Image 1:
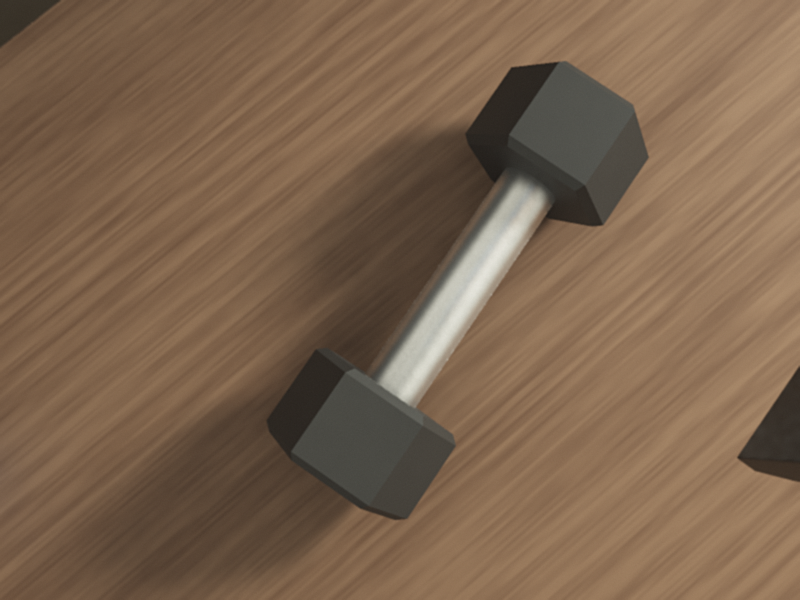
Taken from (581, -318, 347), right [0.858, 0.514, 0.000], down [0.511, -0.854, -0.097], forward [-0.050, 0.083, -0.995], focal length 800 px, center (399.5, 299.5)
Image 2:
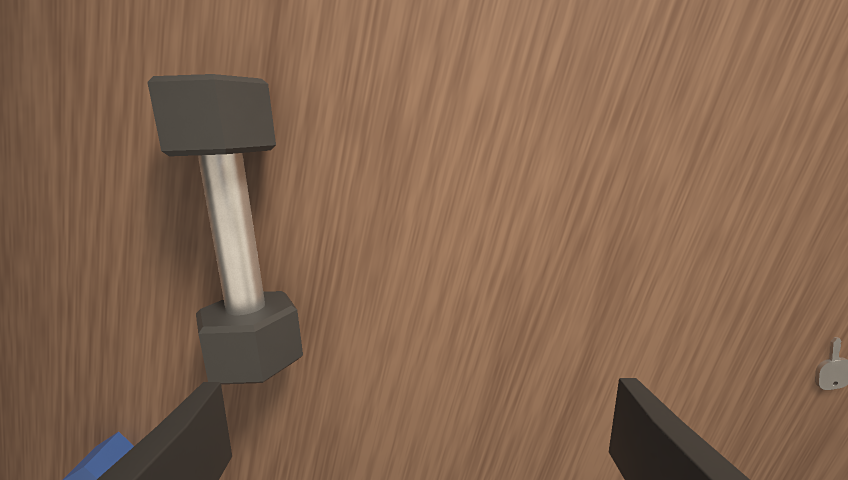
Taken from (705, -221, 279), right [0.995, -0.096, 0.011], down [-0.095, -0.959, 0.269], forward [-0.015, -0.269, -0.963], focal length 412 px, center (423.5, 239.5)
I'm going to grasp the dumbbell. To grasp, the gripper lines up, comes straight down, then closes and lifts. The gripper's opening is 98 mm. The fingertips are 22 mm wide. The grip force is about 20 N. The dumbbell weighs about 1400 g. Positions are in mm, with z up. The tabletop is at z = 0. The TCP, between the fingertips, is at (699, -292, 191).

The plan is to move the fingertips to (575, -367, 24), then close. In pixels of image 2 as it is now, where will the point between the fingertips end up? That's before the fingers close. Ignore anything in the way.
(254, 359)

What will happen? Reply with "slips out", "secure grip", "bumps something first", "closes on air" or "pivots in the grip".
pivots in the grip
